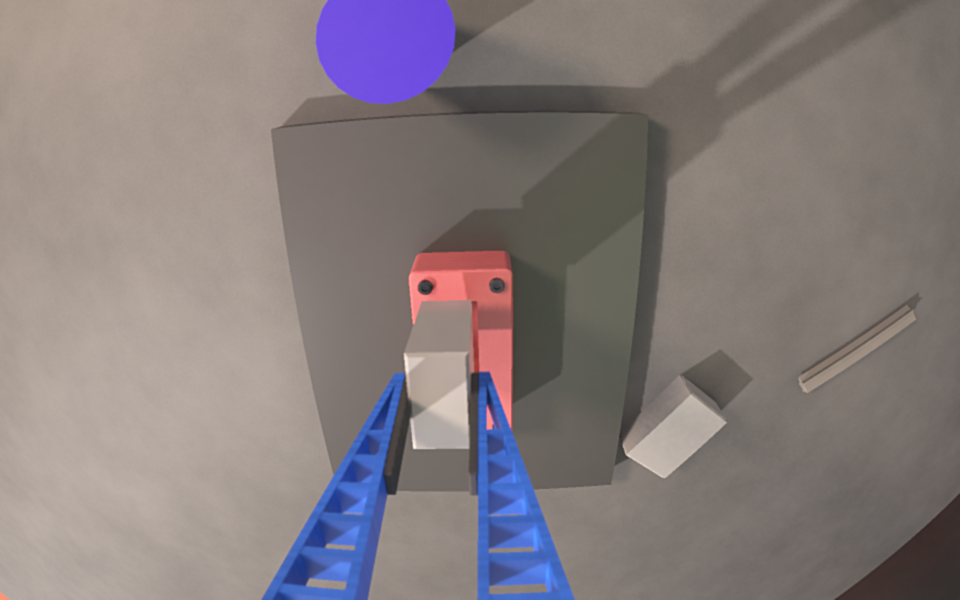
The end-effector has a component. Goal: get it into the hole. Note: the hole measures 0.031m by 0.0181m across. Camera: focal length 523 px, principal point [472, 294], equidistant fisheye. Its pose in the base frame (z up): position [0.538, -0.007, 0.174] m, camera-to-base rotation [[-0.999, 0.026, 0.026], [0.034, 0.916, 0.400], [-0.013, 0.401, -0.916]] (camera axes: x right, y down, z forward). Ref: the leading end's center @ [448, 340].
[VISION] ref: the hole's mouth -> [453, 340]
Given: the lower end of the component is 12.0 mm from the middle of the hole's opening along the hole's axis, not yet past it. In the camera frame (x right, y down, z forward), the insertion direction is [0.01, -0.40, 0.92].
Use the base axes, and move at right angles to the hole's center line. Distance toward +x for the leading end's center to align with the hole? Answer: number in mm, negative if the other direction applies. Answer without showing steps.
-1
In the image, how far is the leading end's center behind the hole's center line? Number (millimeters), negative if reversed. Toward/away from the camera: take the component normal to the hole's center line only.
-6
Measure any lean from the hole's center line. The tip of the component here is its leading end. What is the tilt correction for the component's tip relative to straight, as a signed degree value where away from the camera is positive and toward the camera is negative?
-6°
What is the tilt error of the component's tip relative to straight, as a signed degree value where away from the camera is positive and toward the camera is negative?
+6°
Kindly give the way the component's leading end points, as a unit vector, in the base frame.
[0.00, 0.10, -0.99]
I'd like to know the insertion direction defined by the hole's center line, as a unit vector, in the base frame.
[0.00, 0.00, -1.00]
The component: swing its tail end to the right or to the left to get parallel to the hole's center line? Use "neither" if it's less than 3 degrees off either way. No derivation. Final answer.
neither
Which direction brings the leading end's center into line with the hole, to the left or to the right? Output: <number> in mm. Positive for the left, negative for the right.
-2
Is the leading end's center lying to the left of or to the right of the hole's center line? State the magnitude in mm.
left, 2 mm
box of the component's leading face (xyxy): [424, 301, 471, 377]
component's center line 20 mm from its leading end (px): [444, 366]
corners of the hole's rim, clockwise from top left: [425, 302], [477, 300], [479, 376], [431, 377]
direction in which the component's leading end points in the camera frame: [0.02, -0.31, 0.95]
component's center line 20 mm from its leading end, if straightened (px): [445, 372]
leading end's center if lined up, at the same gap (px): [451, 357]
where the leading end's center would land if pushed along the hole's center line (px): [450, 324]
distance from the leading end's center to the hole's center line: 7 mm
